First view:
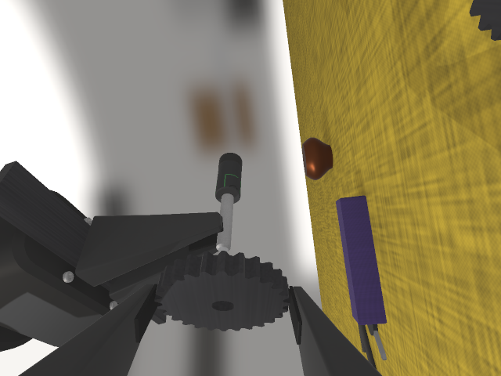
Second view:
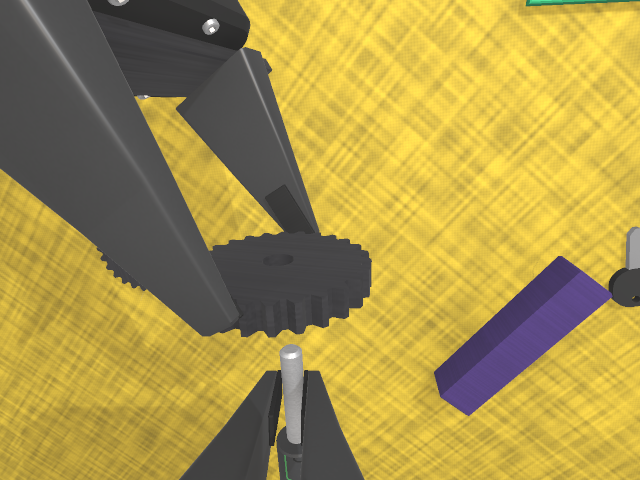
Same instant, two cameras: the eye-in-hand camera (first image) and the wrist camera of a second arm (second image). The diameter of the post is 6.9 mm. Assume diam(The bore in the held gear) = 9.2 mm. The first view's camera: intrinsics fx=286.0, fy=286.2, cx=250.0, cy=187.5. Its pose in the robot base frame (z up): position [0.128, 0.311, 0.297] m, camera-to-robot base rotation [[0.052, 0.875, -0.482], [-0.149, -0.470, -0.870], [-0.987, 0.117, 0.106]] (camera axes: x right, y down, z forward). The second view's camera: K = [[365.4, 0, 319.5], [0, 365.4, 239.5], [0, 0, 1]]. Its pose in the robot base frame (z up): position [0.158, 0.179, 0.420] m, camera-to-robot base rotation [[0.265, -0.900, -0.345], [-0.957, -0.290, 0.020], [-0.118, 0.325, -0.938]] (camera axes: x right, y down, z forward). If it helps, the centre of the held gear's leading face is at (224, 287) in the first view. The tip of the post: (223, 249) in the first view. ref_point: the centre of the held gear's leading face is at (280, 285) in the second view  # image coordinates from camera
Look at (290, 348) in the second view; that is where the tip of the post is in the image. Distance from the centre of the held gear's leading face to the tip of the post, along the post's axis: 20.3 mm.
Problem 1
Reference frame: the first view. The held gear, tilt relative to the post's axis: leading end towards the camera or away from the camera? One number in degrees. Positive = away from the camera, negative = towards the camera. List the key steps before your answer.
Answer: Leading end at (224, 287)
10 mm back along its center line: (222, 311)
If it were straight, that would be at (222, 311)
The difference has a component of 0.0 px away from the camera
At about 1.08 px/mm, that's 0.0 / 1.08 = 0.0 mm
Its tail end leans asin(0.0 / 10) = 0° that way
So: 0
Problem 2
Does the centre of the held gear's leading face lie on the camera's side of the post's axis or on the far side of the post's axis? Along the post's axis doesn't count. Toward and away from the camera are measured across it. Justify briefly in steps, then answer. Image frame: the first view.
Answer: The first view: leading end at (224, 287), post at (223, 249)
The second view: leading end at (280, 285), post at (290, 348)
Let g be the gap along the axis, d the offset away from the first view's camera, and s the offset to the right in the first view
s ≈ 1.8 mm
In the first view it looks 15.3 mm out along the axis: 0.83 g + 0.56 d = 15.3
In the second view it looks -1.5 mm across the axis (right is positive): 0.87 d + 0.48 s = -1.5
Solving: g = 20.3 mm, d = -2.7 mm
So: Camera's side
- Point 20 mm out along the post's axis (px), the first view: (219, 289)
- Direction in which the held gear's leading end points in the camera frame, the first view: [0.00, -0.69, 0.72]
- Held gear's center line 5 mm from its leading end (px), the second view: (278, 269)
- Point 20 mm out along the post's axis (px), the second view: (285, 290)
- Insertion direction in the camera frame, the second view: [0.04, 0.94, 0.33]
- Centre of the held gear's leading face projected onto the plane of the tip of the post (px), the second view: (285, 343)
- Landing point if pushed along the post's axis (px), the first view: (227, 246)
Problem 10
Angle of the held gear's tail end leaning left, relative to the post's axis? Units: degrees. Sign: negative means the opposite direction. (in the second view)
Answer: 0
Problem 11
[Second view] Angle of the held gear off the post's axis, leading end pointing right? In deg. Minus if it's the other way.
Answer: 0
